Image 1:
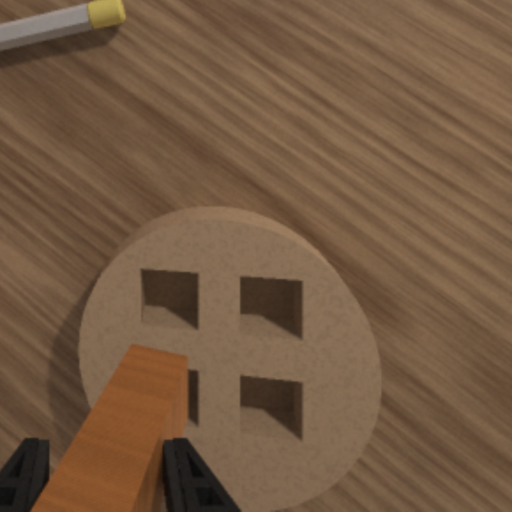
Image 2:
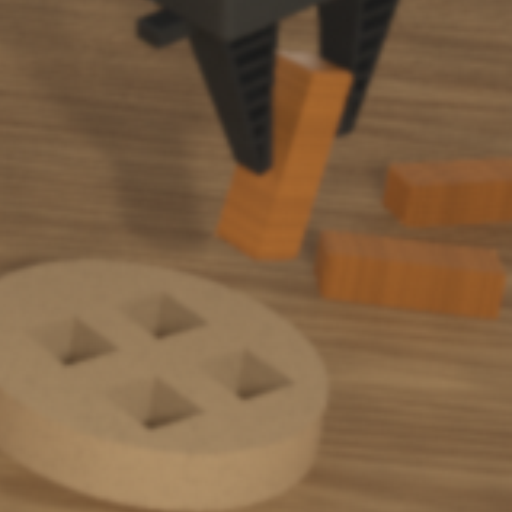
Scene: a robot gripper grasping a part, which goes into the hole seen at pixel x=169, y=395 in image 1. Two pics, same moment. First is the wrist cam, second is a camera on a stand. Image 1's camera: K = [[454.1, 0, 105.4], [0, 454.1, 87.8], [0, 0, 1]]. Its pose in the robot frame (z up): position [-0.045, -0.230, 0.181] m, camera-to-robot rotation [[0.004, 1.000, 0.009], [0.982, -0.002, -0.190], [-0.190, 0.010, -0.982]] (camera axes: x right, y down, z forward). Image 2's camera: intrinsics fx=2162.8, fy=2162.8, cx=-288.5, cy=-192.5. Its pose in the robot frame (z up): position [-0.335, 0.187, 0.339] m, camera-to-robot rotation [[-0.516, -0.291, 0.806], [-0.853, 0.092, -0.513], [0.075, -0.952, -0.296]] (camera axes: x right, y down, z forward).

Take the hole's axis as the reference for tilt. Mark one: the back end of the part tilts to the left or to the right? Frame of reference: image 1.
left
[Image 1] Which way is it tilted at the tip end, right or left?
right
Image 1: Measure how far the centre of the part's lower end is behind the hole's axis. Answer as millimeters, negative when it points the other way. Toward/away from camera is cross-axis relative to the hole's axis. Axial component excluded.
-30
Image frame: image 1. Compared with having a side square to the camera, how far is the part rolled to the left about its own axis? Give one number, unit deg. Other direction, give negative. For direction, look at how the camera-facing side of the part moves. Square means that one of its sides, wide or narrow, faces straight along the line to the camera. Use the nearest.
22.0
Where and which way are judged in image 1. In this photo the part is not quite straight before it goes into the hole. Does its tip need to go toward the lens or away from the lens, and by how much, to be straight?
Away from the lens, 1.6°
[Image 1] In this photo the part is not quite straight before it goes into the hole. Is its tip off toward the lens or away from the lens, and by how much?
Toward the lens, 1.6°
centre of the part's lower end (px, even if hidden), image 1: [160, 376]
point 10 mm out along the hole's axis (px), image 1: [168, 415]
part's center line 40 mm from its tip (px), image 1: [105, 501]
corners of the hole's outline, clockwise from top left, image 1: [141, 363], [198, 370], [199, 428], [141, 420]
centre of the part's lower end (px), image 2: [254, 248]
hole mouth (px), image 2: [160, 314]
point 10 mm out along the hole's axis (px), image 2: [165, 284]
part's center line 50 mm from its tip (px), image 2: [306, 81]
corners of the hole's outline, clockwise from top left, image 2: [111, 305], [162, 291], [210, 323], [158, 339]
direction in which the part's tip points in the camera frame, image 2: [-0.23, 0.95, 0.18]
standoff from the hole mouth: 37 mm
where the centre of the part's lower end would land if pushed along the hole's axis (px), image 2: [235, 365]
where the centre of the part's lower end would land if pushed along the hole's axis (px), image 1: [167, 310]
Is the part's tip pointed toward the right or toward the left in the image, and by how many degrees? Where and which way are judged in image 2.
Toward the left, 7.1°
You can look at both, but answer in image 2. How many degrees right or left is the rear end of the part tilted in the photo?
7.1° right.
